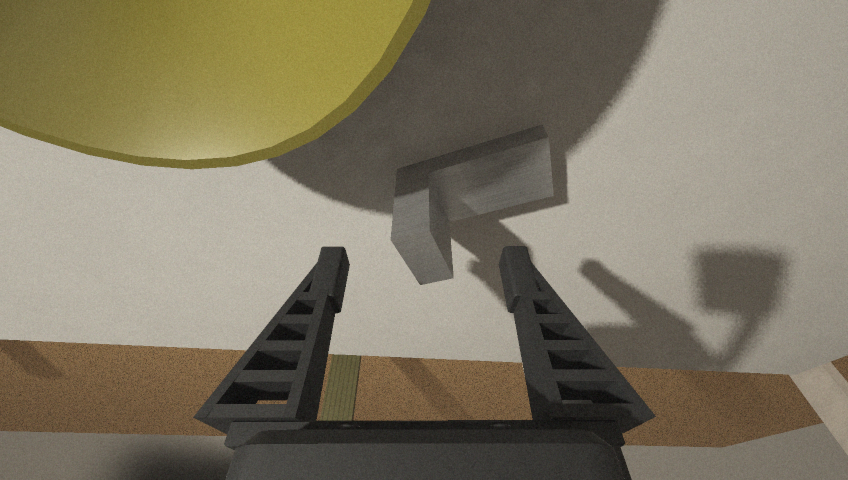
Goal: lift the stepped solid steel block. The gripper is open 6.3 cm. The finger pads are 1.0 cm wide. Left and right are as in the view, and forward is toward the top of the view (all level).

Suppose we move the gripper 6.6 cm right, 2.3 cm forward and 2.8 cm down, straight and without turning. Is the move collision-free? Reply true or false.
false

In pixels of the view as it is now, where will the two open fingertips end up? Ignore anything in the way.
(505, 169) and (656, 168)

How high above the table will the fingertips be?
2.5 cm
